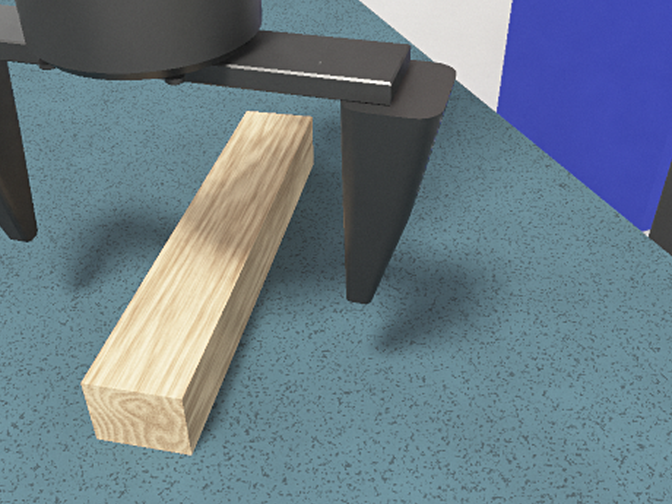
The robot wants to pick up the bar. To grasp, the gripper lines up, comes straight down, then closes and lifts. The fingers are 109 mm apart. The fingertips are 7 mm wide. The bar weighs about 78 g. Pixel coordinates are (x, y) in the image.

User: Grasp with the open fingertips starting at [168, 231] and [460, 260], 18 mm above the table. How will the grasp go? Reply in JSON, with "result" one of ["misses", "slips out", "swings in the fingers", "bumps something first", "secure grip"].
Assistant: {"result": "secure grip"}
